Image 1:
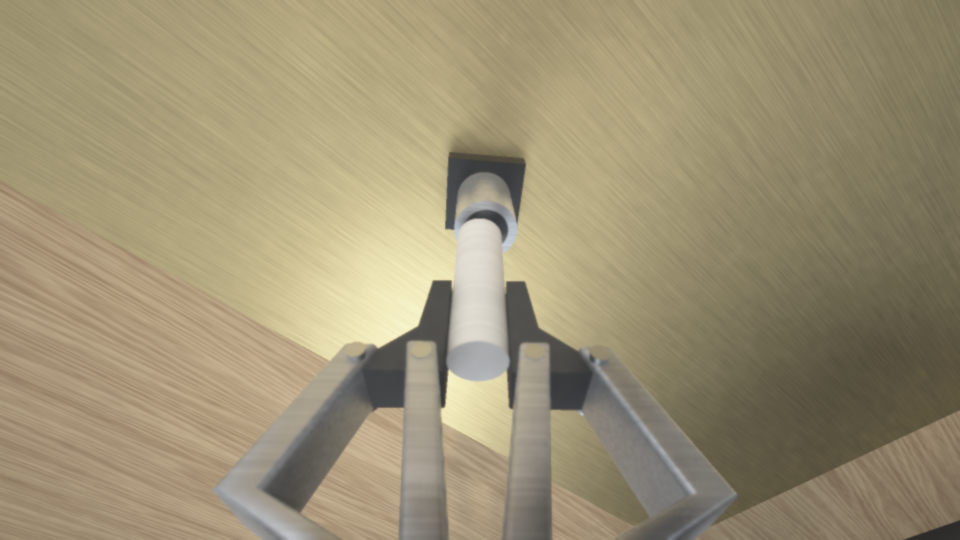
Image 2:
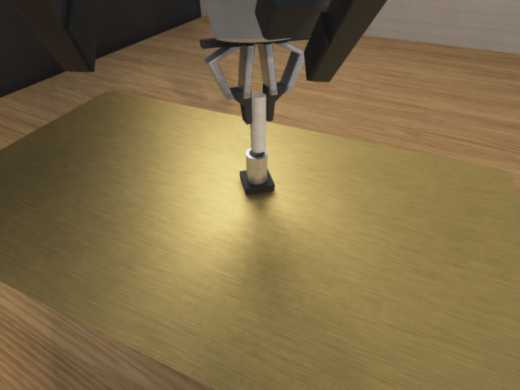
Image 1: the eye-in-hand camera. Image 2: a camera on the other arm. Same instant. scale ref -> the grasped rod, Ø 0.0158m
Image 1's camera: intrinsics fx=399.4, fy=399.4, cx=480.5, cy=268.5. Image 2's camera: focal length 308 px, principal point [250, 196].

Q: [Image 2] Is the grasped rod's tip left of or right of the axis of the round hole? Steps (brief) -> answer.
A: Leading end at [258, 149], round hole at [256, 153]
Gap along the axis ≈ 3.5 mm
Pushed straight in, it lands at [258, 152]
Its miss has a component of 1.7 px right
Scale that way ≈ 0.95 px/mm
Offset = 1.7 / 0.95 = 1.8 mm
So: Right
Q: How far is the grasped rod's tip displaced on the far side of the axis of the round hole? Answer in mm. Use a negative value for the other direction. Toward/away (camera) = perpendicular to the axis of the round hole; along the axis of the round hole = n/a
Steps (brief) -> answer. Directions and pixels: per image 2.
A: Image 2: leading end at [258, 149], round hole at [256, 153]
Image 1: leading end at [479, 237], round hole at [485, 230]
Let g be the gap along the axis, d the offset away from image 2's camera, and s the offset to the right in image 2
s ≈ 1.8 mm
In image 2 it looks 3.9 mm out along the axis: 0.82 g + 0.57 d = 3.9
In image 1 it looks 2.3 mm out along the axis: 0.43 g + 0.83 d - 0.35 s = 2.3
Solving: g = 3.6 mm, d = 1.7 mm
So: 1.7
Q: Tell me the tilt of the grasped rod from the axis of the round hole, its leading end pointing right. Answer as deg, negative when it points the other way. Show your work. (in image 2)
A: Leading end at [258, 149]
50 mm back along its center line: [257, 101]
If it were straight, that would be at [259, 104]
The difference has a component of 1.3 px left
At about 1.06 px/mm, that's 1.3 / 1.06 = 1.2 mm
Its rear end leans asin(1.2 / 50) = 1° that way, so its leading end points right
So: 1
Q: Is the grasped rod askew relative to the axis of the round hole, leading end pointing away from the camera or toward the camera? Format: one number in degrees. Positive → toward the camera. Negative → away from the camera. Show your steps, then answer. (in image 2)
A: If it were straight, the grasped rod would be seen about 56° from end-on
It's seen about 64° from end-on
Its rear end leans 64 - 56 = 8° away from the camera, so its leading end points toward the camera
So: 8
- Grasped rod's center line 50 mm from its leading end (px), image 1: [478, 344]
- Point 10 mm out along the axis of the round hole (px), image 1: [486, 243]
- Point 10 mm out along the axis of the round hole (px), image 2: [256, 144]
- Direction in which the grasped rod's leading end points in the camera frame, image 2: [0.03, 0.82, 0.58]
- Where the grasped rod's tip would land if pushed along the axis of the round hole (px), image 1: [479, 233]
